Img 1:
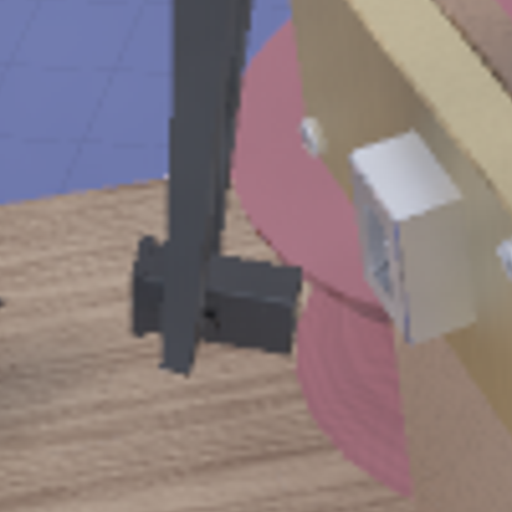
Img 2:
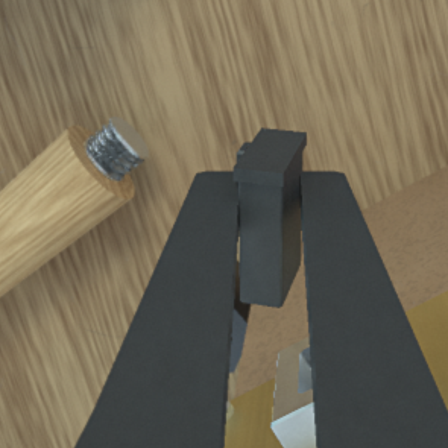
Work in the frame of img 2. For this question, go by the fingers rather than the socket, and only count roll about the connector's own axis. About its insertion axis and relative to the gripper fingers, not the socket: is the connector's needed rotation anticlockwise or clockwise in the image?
anticlockwise

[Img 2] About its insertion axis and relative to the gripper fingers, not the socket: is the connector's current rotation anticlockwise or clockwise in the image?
clockwise

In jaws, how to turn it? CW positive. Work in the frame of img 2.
-15°

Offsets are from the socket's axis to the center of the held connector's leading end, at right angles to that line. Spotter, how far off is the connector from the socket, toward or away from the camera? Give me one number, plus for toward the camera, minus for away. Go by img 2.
-4.8 mm

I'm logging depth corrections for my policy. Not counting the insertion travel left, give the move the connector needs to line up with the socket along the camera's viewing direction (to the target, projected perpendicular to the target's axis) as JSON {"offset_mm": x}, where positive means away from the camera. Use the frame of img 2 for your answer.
{"offset_mm": -4.8}

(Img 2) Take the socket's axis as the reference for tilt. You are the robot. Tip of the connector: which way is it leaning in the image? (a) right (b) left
b

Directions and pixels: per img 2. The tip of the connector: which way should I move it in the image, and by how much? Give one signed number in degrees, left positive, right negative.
-26°

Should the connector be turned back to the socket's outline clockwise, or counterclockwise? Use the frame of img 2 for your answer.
counterclockwise

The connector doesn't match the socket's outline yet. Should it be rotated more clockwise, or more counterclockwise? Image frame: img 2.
It should be rotated more counterclockwise.

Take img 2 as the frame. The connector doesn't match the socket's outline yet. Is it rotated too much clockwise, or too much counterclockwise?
It's rotated too much clockwise.

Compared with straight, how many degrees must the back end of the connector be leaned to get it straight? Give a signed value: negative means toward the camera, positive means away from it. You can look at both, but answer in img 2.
+20°
